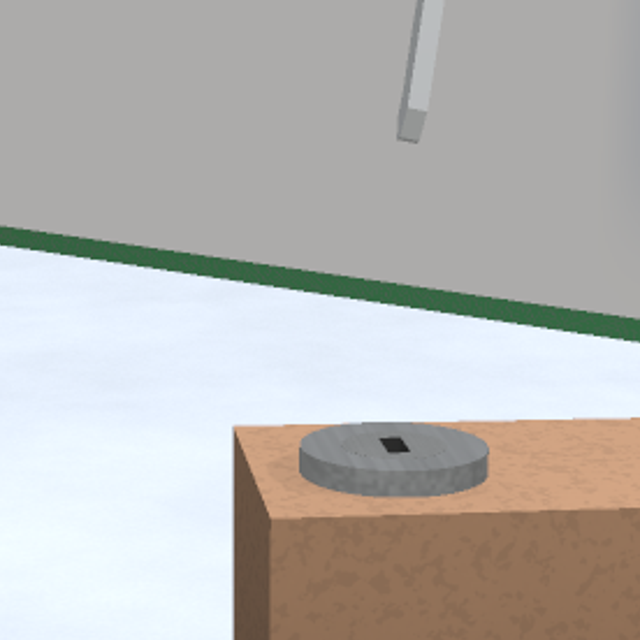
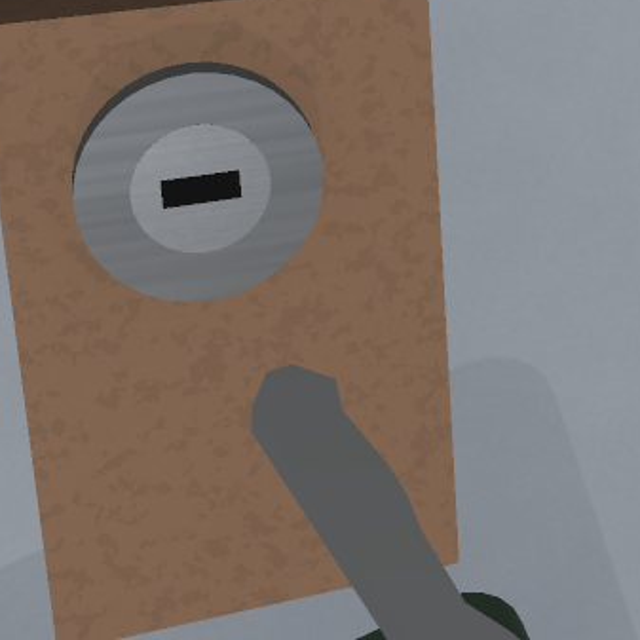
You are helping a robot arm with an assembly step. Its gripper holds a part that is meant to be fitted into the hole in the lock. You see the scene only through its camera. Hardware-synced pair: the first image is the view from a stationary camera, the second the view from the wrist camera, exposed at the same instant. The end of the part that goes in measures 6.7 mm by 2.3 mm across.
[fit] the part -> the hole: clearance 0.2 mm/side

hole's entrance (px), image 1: x=394, y=445
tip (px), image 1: x=408, y=140
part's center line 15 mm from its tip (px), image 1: x=428, y=11
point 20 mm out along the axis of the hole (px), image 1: x=398, y=278
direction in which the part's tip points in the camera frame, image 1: [-0.15, 0.99, 0.01]
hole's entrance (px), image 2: x=201, y=189
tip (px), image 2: x=279, y=381
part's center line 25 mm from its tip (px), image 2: x=444, y=615
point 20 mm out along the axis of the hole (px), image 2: x=221, y=280
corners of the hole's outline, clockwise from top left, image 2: x=160, y=180, x=239, y=169, x=241, y=197, x=163, y=208
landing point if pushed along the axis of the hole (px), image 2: x=230, y=197
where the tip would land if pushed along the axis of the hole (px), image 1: x=400, y=439
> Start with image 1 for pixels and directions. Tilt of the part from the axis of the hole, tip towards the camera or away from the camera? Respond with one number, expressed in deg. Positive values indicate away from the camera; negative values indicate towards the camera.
-17.1
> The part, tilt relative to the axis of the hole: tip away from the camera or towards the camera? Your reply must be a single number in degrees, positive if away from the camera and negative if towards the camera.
-17.1
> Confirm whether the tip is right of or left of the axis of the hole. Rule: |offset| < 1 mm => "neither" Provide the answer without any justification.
neither
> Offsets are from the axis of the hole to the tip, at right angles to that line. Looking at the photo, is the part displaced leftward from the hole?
No
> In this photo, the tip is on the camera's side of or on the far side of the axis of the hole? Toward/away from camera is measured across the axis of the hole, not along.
far side
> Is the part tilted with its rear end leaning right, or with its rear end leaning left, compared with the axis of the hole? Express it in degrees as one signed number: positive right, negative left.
+7.4
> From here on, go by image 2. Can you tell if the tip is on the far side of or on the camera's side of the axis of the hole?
far side
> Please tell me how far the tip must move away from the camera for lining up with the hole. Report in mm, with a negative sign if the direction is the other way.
-2
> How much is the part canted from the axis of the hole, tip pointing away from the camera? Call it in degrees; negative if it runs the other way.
-12.7
